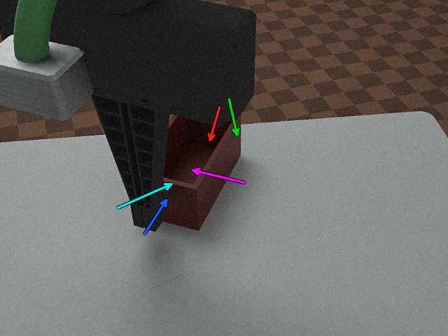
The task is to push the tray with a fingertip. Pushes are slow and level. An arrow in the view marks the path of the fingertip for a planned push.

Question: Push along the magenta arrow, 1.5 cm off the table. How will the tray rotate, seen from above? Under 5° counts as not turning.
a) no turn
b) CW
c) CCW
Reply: a

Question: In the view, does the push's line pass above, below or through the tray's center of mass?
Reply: Through it

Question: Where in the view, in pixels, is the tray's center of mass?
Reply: (190, 166)

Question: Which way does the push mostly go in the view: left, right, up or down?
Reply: left

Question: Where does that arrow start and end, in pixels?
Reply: From (244, 182) to (193, 170)
